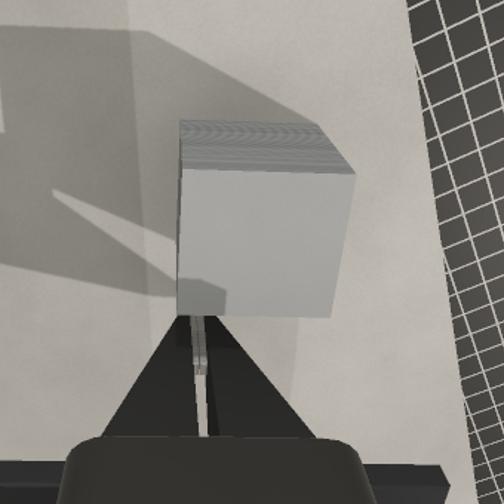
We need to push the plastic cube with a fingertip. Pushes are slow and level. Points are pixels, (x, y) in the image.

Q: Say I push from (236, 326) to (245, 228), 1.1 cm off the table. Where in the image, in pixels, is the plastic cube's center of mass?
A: (251, 213)

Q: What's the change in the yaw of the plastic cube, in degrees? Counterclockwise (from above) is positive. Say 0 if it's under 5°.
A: 0
